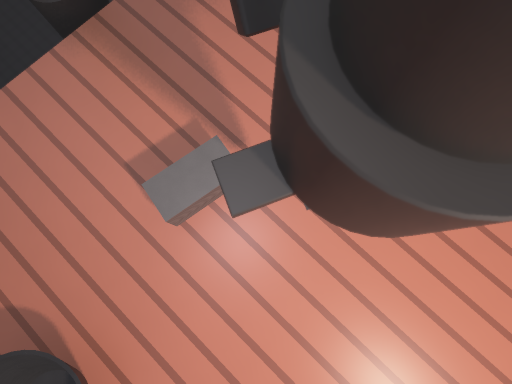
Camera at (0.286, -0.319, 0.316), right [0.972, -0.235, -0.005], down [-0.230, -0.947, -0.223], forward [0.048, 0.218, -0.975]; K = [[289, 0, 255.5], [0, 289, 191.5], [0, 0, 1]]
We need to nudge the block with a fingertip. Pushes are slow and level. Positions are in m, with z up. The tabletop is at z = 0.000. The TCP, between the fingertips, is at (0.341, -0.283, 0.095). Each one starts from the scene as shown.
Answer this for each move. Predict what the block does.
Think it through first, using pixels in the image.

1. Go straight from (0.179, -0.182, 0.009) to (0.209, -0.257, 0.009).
Center of mass: (196, 182)
Path: (136, 159) to (174, 217)
Looking along the push, its line passes 0.041 m right of the center of mass.
Pushing on the right turns it counterclockwise.
Answer: It slides, and turns counterclockwise by about 45° (seen from above).

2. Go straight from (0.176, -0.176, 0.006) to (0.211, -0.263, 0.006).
Center of mass: (196, 182)
Path: (133, 155) to (177, 222)
Looking along the push, its line passes 0.042 m right of the center of mass.
Pushing on the right turns it counterclockwise.
Answer: It slides, and turns counterclockwise by about 50° (seen from above).

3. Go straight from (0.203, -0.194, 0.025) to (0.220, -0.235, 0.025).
Center of mass: (196, 182)
Path: (154, 159) to (176, 192)
Looking along the push, its line passes 0.023 m right of the center of mass.
Pushing on the right turns it counterclockwise.
Answer: It slides, and turns counterclockwise by about 30° (seen from above).

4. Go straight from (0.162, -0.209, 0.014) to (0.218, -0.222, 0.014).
Center of mass: (196, 182)
Path: (122, 184) to (175, 183)
The line of the push goes through the center of mass.
The fingertip meets that side 55° from head-on, so it slides along it, and the force ends up right of the center of mass.
That turns it counterclockwise.
Answer: It slides, and turns counterclockwise by about 20° (seen from above).
